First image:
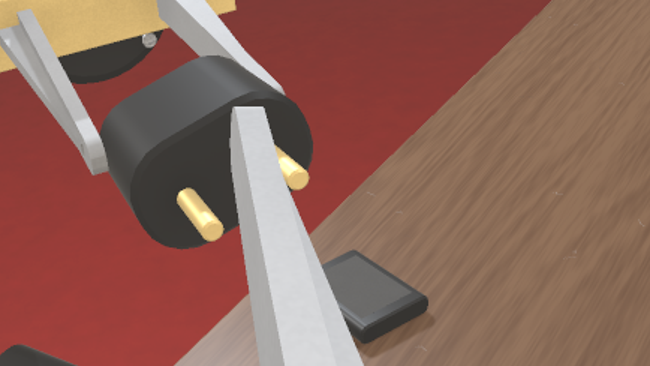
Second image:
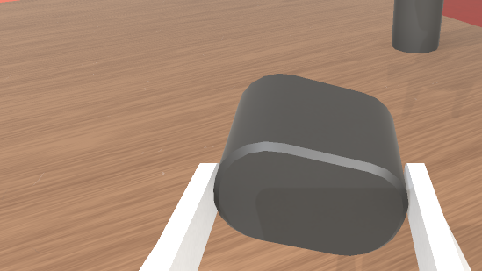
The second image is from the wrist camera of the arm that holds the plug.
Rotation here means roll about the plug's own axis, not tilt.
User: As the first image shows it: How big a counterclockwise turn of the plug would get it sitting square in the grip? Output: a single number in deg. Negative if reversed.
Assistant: -15

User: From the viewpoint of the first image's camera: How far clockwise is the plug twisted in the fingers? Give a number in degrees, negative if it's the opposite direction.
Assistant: -15

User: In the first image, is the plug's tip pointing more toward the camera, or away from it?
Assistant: Toward
